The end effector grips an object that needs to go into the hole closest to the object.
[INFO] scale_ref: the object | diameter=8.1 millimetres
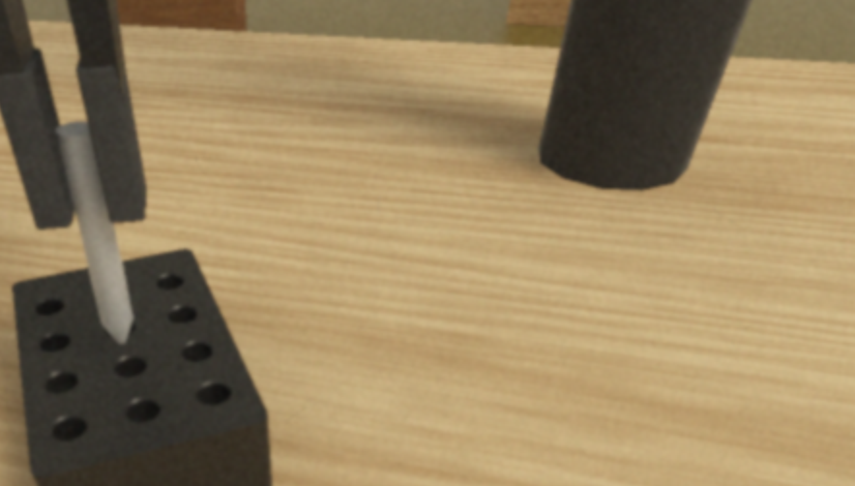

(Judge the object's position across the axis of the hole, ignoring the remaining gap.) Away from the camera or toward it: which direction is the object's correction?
Toward the camera.
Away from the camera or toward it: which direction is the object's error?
Away from the camera.
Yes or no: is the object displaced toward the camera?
No
